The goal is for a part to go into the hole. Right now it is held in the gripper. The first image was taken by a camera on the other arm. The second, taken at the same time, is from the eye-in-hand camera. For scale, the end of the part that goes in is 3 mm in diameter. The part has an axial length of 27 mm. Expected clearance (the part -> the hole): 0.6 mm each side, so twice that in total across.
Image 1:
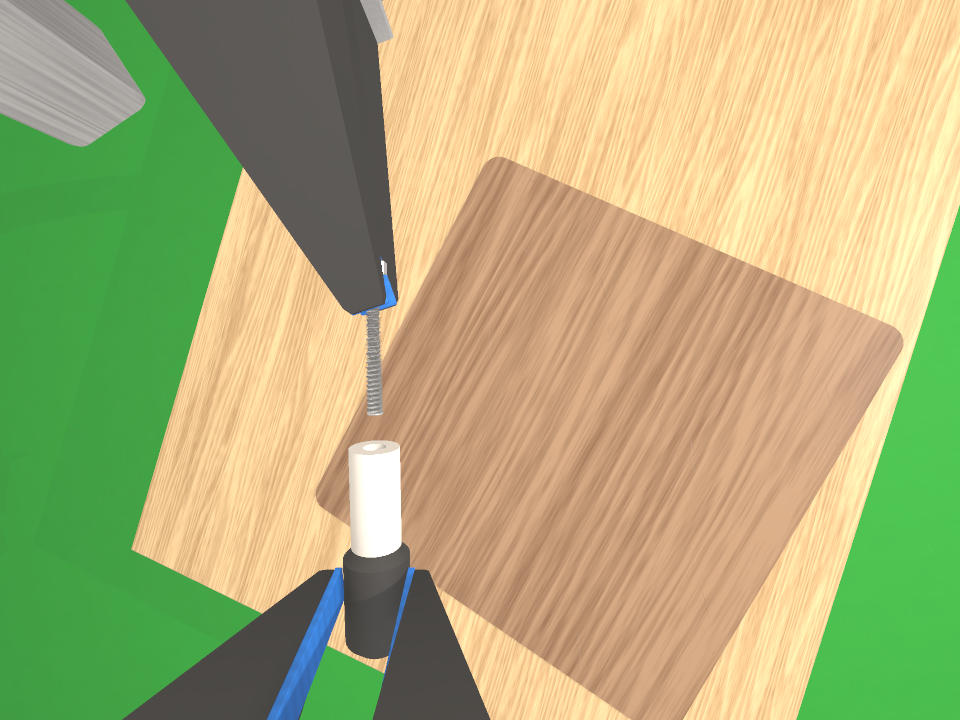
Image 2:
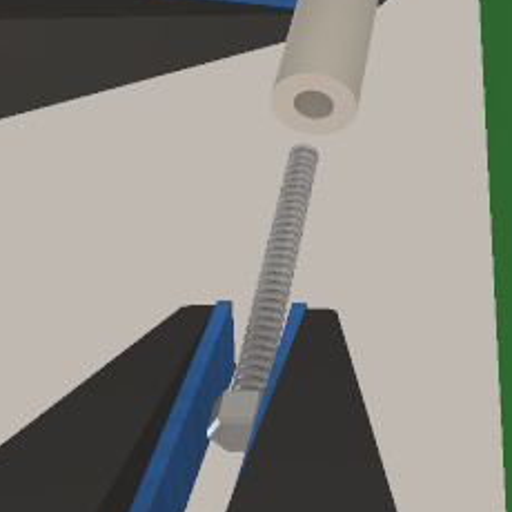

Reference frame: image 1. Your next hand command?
It's lined up and straight, so push it straight in.
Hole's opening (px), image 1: (374, 447)
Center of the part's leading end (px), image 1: (375, 414)
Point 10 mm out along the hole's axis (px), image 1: (373, 392)
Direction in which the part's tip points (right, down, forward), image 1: [0.00, 1.00, 0.09]
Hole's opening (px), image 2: (313, 104)
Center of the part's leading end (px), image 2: (304, 152)
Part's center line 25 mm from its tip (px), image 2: (246, 407)
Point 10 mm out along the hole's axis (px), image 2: (295, 183)
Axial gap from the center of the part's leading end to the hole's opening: 6.1 mm
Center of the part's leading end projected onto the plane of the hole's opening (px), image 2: (315, 106)
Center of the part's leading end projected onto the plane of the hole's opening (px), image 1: (375, 446)

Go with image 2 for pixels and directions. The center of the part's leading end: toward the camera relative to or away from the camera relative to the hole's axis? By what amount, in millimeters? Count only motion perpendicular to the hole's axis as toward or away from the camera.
Away, 0.2 mm

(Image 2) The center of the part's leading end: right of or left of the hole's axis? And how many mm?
Right, 0.2 mm
